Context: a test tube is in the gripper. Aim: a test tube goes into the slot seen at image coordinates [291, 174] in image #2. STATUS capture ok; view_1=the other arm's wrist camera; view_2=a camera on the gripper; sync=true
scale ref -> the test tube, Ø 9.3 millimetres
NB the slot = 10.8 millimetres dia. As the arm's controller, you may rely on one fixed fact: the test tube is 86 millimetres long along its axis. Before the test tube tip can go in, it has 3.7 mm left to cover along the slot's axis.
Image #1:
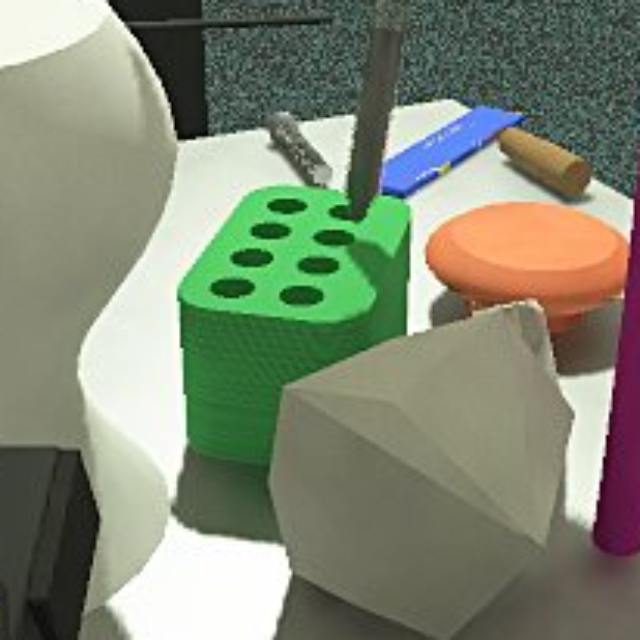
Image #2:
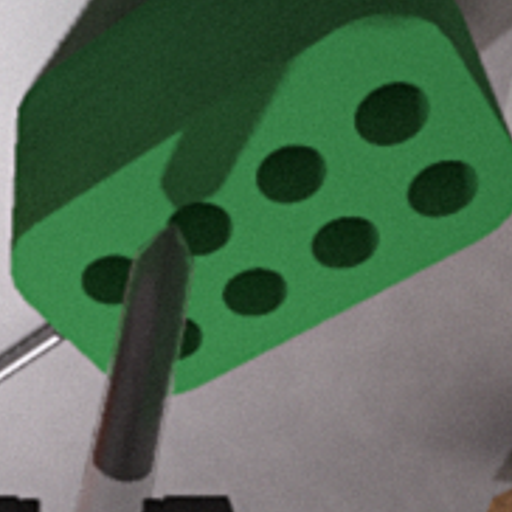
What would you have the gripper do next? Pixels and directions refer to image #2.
Swing the test tube's back end 11 degrees right, pivoting on its tip. Move the test tube 19 mm right and 3 mm to the near side. Then slide it straight in.
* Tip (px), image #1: (356, 224)
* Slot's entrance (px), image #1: (318, 265)
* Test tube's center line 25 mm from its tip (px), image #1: (371, 127)
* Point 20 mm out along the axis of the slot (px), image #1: (318, 188)
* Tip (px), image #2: (171, 228)
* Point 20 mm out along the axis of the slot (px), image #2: (308, 260)
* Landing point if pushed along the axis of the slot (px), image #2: (170, 214)
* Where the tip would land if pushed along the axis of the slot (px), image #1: (355, 237)
